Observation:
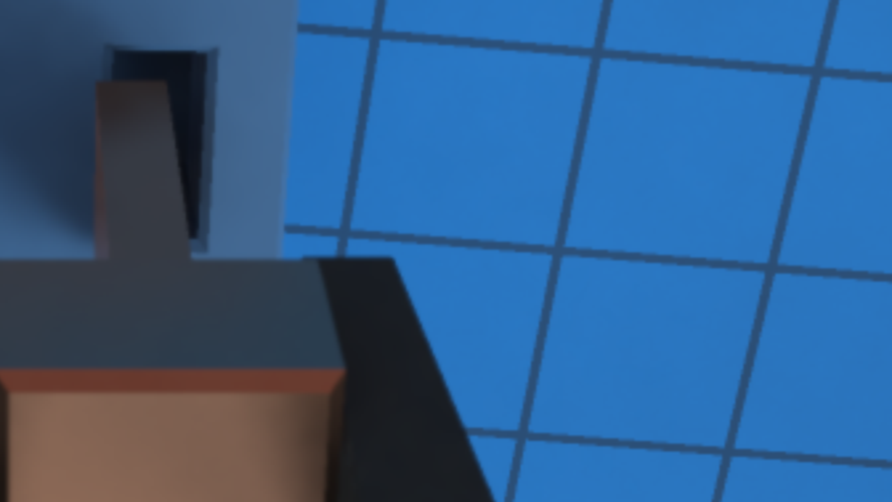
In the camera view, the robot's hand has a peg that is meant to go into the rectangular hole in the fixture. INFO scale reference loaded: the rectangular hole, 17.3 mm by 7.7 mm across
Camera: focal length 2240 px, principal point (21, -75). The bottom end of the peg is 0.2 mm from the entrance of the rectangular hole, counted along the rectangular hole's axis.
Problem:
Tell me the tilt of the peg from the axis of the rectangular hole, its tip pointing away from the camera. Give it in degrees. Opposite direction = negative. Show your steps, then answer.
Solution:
If it were straight, the peg would be seen about 27° from end-on
It's seen about 27° from end-on
Its rear end leans 27 - 27 = 0°
So: 0

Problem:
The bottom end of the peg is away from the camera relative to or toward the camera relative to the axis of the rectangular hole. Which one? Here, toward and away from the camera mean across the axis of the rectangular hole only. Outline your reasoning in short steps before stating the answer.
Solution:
Tip at (129, 165), rectangular hole at (156, 150)
Gap along the axis ≈ 0.2 mm
Pushed straight in, it lands at (129, 164)
Its miss has a component of 10.9 px away from the camera
Scale that way ≈ 10.91 px/mm
Offset = 10.9 / 10.91 = 1.0 mm
So: Away

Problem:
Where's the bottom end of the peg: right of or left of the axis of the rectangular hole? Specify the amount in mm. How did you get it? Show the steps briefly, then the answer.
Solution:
Tip at (129, 165), rectangular hole at (156, 150)
Gap along the axis ≈ 0.2 mm
Pushed straight in, it lands at (129, 164)
Its miss has a component of 28.6 px left
Scale that way ≈ 12.12 px/mm
Offset = 28.6 / 12.12 = 2.4 mm
So: Left, 2.4 mm

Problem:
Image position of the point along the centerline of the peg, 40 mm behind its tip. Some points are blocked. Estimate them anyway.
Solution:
(156, 437)

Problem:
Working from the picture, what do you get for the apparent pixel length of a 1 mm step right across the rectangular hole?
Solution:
12.1

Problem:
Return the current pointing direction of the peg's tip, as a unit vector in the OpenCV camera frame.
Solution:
[0.00, -0.35, 0.94]

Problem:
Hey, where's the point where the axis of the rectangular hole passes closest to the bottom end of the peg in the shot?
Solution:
(156, 151)
